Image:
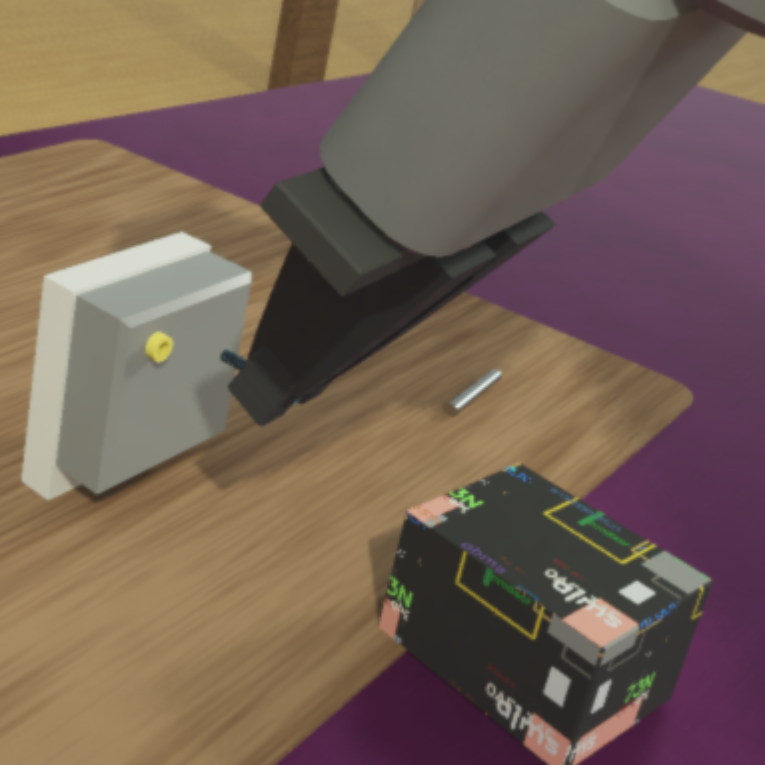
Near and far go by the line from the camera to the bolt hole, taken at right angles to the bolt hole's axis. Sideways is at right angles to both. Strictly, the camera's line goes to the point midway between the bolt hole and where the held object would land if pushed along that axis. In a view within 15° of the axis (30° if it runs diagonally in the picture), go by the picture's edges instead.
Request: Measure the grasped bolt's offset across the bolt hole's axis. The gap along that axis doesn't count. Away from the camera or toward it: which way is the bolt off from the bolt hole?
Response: toward
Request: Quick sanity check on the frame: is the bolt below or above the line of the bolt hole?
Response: Above
